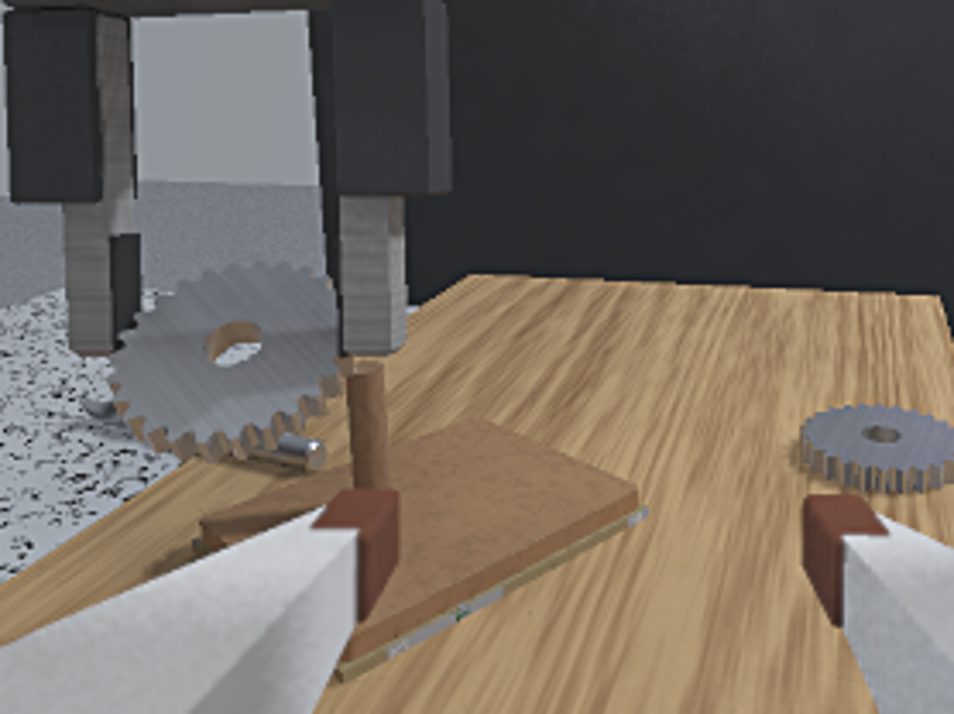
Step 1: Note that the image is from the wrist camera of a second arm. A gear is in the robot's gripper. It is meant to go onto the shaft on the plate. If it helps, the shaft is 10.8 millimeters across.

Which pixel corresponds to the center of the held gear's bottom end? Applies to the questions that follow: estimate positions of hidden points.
(242, 364)
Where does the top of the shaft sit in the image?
(364, 366)
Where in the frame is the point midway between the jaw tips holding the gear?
(238, 354)
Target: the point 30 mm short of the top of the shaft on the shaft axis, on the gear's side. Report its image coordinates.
(357, 264)
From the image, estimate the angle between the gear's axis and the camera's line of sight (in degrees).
43
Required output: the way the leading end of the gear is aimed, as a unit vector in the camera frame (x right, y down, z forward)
[-0.01, 0.75, 0.67]
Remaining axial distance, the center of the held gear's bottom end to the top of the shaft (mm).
16 mm
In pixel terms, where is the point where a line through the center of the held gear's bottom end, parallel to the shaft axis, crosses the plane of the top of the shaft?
(248, 425)
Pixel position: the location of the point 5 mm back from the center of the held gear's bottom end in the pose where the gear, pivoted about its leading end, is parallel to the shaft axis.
(240, 344)
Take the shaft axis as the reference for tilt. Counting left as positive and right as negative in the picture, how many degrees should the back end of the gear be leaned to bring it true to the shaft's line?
-9°
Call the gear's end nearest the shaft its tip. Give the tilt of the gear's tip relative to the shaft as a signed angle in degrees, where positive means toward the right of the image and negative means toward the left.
+9°
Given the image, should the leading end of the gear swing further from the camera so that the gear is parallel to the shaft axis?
No
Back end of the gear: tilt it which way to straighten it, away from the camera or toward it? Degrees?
Away from the camera, 30°
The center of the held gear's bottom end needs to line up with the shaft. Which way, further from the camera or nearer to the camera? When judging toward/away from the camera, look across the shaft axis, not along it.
Further
